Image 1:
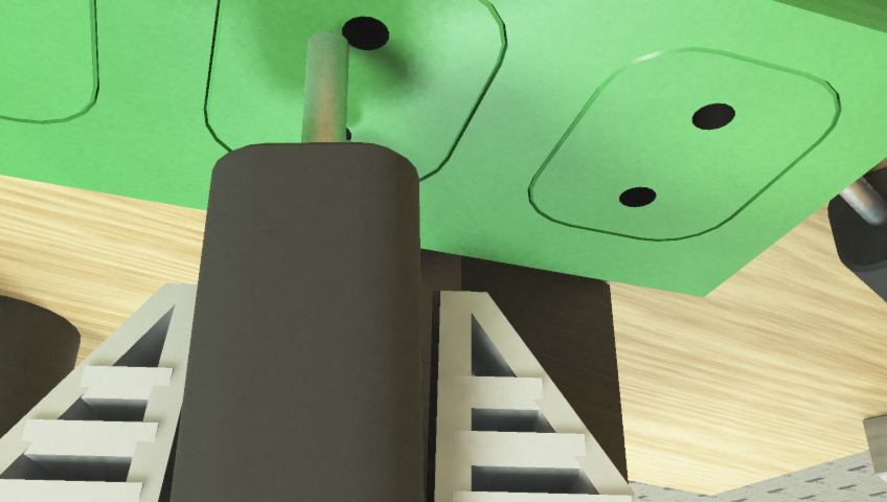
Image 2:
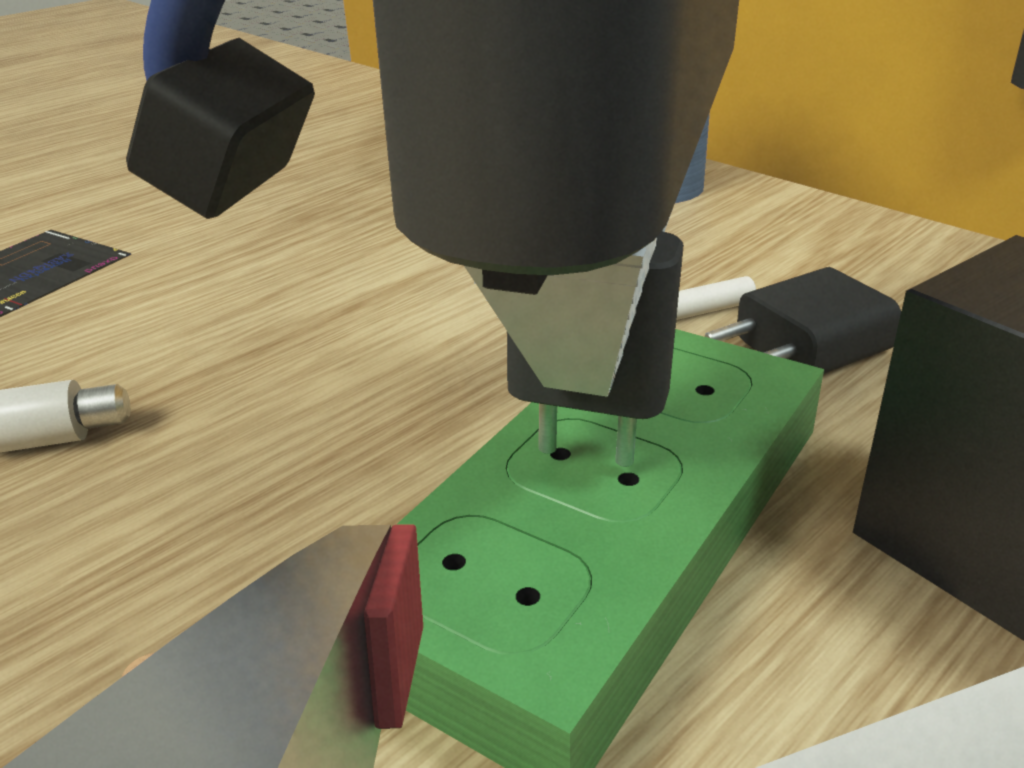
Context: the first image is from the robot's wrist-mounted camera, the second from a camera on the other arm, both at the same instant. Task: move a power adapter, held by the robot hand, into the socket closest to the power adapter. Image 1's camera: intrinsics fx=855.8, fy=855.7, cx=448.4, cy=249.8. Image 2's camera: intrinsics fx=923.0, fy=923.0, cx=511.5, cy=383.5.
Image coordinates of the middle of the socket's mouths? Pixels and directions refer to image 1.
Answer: [347, 87]
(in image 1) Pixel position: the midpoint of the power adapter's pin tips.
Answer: [337, 99]
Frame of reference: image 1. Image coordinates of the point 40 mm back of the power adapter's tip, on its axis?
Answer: [321, 438]
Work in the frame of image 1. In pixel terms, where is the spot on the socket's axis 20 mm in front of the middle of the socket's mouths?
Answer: [334, 230]
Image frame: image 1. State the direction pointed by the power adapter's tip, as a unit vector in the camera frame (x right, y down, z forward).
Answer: [-0.03, -0.88, 0.48]
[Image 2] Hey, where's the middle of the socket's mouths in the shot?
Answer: [593, 466]
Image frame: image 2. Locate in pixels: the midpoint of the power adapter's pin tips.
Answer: [585, 456]
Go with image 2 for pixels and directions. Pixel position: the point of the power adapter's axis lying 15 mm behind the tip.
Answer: [587, 404]
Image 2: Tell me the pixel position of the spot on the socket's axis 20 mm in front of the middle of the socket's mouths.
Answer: [594, 398]
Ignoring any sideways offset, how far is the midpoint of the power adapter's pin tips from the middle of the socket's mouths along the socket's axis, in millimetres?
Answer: 3.3 mm
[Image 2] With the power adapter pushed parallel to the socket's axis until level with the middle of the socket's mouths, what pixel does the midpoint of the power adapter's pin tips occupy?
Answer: [585, 467]
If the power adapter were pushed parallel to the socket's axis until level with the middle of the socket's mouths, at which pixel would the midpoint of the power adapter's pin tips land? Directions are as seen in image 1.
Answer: [339, 77]
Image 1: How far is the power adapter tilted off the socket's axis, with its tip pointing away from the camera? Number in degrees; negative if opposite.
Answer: -0.9
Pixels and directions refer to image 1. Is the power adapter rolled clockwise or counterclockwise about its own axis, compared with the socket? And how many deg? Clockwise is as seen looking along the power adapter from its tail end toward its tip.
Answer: counterclockwise, 17.0 deg
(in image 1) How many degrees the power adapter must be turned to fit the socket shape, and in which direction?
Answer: 17.0° clockwise
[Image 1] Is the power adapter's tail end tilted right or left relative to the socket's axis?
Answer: right
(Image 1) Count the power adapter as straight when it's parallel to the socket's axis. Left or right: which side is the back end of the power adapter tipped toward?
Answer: Right
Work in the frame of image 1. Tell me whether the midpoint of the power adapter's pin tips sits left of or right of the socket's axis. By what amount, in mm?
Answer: left, 1.1 mm
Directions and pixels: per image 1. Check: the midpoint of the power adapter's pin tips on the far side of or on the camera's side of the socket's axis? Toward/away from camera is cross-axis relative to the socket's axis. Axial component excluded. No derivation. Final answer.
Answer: camera's side
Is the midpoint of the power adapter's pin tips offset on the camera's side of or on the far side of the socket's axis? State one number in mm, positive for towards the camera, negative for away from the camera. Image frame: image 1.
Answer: 1.8
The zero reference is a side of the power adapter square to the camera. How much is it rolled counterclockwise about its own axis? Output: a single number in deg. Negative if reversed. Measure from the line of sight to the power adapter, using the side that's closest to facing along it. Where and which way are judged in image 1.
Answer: 6.9
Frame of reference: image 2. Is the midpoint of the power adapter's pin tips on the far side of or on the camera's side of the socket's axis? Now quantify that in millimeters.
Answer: camera's side, 0.4 mm
